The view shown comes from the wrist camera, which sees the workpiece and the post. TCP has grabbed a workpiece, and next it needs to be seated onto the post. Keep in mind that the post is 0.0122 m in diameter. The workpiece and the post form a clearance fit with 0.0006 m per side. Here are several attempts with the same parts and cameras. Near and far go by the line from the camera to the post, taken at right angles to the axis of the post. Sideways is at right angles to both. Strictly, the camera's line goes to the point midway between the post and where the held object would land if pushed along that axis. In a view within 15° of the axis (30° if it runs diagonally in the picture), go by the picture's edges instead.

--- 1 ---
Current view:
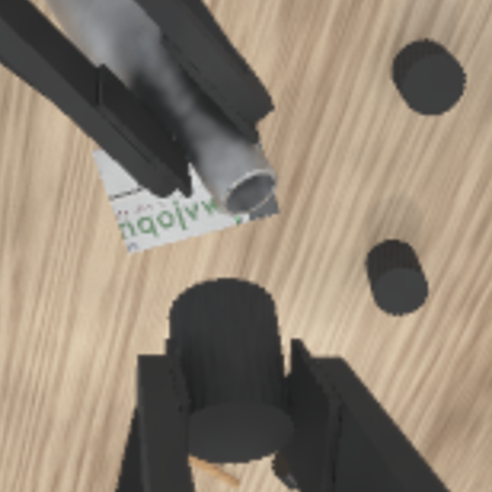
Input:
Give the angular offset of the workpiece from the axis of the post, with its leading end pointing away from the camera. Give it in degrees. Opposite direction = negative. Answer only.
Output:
19

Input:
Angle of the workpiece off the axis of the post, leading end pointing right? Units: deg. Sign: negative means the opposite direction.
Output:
18

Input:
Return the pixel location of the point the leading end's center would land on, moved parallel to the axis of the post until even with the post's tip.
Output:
(175, 235)

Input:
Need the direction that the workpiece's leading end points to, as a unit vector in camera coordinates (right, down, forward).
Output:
[-0.01, -0.78, 0.63]

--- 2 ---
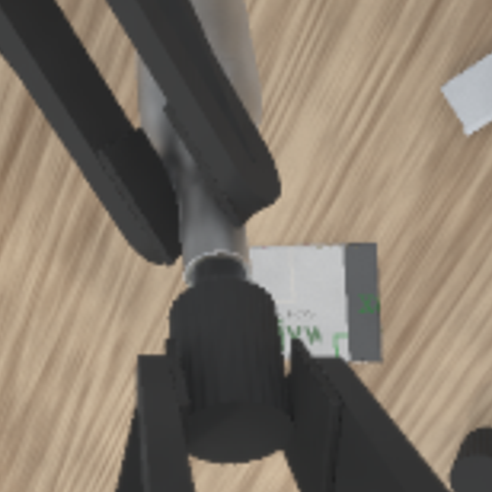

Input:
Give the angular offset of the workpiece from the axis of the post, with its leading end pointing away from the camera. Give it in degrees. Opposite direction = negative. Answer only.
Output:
0

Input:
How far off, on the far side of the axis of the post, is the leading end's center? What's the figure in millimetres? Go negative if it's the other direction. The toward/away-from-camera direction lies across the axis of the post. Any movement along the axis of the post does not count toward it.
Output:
0.0

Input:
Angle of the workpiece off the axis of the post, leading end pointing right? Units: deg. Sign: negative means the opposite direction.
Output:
0

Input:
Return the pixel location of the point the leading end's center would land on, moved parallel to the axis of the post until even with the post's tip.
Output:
(217, 275)

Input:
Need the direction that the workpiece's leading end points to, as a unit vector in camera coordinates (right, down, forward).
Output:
[-0.01, -0.78, 0.63]

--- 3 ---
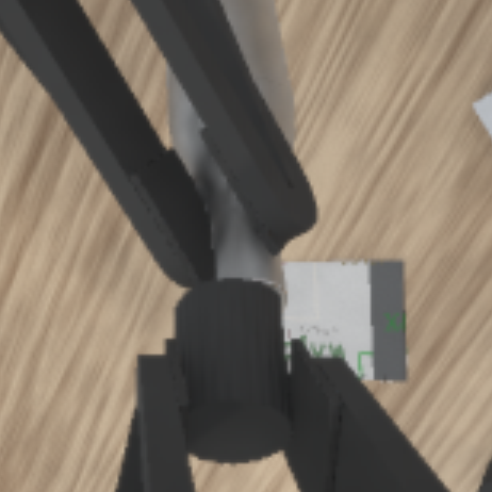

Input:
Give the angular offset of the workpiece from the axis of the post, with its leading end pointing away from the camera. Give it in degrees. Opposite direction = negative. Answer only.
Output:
0

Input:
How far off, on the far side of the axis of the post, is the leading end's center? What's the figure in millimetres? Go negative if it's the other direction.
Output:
-1.0

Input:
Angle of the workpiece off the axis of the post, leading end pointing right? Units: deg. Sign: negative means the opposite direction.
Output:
2

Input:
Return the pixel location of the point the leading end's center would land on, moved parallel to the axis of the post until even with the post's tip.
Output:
(226, 303)

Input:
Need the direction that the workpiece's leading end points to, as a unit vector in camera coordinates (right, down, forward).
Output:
[0.04, -0.78, 0.63]

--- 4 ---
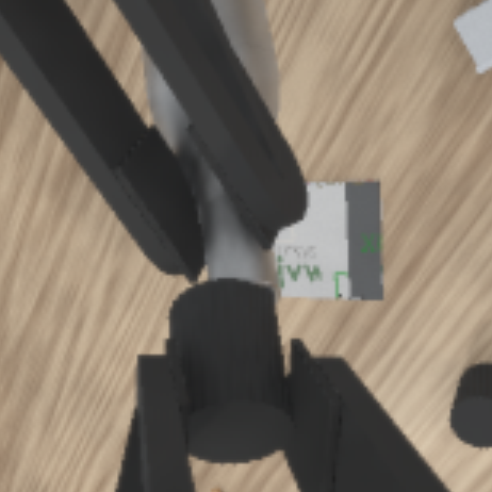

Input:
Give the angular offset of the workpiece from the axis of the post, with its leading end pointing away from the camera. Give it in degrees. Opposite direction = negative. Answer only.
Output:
10

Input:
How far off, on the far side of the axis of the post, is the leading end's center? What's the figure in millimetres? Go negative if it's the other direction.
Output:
0.1

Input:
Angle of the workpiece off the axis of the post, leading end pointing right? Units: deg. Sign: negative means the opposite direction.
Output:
1

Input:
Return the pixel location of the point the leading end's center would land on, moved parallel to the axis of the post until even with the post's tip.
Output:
(220, 304)

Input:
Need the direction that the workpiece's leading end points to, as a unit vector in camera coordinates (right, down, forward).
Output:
[-0.01, -0.78, 0.63]

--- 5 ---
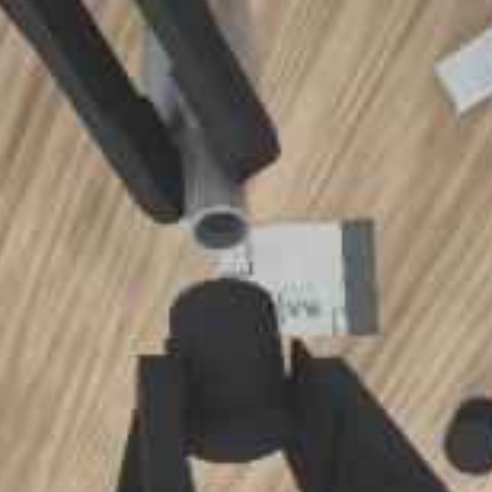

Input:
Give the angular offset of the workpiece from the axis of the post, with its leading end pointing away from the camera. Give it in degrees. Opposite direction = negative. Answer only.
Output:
0

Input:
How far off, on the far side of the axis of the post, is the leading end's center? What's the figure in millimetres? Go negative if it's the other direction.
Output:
-1.7

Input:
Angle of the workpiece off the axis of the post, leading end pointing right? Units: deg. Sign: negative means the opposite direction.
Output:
0

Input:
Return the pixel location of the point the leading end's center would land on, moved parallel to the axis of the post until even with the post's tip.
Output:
(212, 225)

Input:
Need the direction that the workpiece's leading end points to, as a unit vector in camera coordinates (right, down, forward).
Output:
[-0.01, -0.78, 0.63]

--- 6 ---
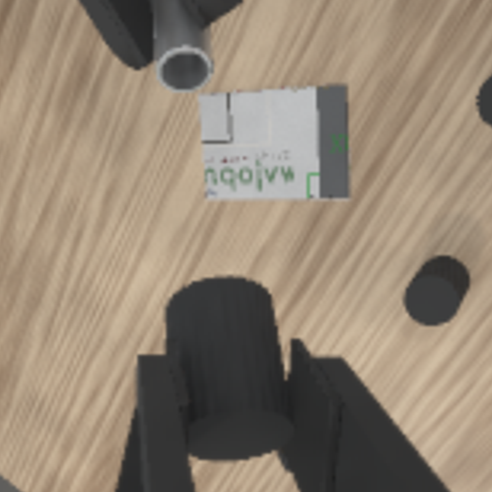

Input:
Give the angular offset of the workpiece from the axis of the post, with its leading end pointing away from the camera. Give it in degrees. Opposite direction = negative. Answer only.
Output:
0

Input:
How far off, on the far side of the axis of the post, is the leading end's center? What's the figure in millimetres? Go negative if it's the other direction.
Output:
0.5

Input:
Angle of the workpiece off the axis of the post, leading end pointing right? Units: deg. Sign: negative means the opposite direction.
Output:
-2

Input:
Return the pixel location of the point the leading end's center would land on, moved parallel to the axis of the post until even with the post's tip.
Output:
(199, 72)

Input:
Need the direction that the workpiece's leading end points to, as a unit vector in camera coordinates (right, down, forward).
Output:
[-0.05, -0.84, 0.54]

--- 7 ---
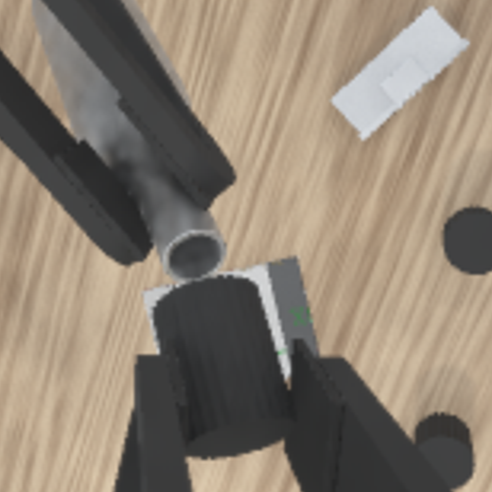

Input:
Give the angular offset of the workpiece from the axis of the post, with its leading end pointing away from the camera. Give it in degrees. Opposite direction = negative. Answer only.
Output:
-19

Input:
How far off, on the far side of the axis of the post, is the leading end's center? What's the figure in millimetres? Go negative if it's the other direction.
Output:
-1.5

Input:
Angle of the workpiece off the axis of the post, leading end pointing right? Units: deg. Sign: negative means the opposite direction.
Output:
8

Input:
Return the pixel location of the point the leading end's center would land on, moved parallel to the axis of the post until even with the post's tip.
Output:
(184, 256)

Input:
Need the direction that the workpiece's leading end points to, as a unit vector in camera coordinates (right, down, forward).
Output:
[-0.19, -0.89, 0.42]

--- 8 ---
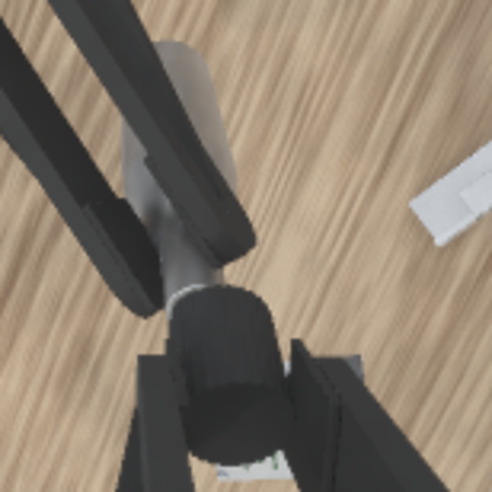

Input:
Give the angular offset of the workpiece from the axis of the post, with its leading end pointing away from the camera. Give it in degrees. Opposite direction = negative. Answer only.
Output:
-2

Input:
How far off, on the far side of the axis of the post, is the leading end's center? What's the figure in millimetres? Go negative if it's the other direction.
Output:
-2.5

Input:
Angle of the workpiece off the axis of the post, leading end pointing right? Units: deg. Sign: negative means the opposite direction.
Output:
0

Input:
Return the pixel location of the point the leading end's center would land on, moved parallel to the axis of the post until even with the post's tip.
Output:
(215, 299)

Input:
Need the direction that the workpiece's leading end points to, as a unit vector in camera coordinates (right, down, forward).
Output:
[-0.02, -0.63, 0.78]
